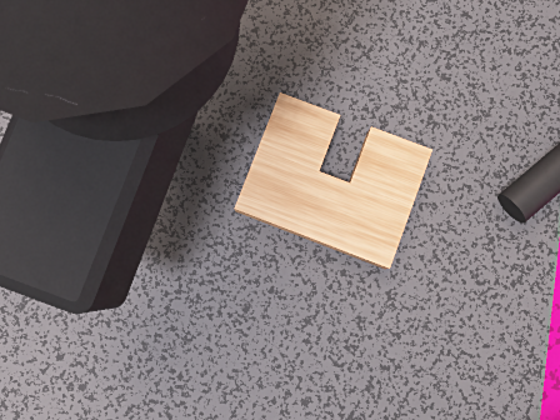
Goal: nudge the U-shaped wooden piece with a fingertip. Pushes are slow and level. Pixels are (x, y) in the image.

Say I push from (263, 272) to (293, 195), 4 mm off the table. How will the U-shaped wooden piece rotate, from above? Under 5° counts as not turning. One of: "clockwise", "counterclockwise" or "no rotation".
clockwise

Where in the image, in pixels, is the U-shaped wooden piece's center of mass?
(331, 184)

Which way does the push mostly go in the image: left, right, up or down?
up
